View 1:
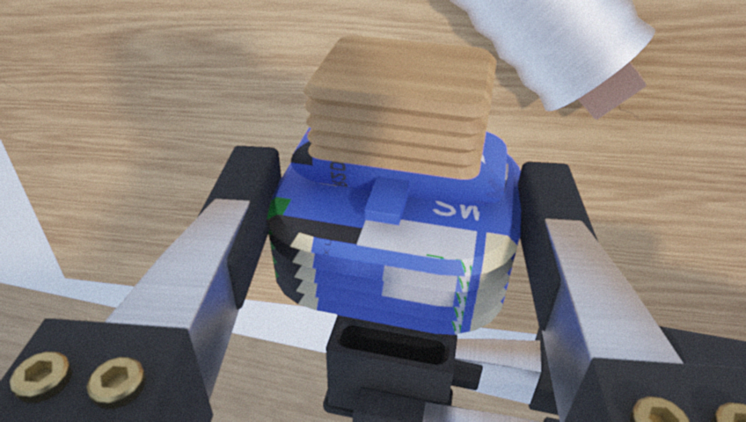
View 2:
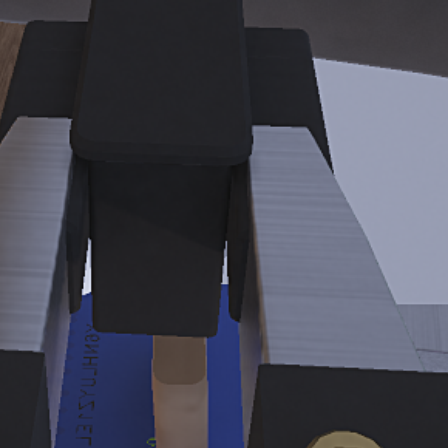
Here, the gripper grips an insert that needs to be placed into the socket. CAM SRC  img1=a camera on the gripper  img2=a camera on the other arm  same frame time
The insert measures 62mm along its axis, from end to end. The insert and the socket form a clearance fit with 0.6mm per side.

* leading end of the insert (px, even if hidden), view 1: (392, 314)
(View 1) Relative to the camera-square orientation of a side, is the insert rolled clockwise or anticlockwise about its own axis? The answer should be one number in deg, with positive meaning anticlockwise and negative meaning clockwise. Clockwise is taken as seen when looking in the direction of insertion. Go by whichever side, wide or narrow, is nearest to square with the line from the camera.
-9
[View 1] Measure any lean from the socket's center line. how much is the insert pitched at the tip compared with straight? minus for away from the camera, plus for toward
-3°
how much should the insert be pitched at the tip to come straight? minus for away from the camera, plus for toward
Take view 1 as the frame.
+3°
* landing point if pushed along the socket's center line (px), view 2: (183, 223)
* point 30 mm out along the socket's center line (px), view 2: (153, 384)
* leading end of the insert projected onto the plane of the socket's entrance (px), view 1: (390, 350)
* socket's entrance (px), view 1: (392, 341)
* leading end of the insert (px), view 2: (179, 300)
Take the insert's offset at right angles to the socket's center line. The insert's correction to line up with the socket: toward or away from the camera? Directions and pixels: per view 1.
Away
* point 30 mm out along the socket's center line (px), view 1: (398, 252)
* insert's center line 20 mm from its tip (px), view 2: (182, 399)
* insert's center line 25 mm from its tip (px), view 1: (396, 235)
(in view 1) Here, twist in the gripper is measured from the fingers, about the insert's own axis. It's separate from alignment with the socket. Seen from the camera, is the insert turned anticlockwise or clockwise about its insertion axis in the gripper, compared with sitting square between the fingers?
Clockwise
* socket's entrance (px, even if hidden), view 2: (159, 222)
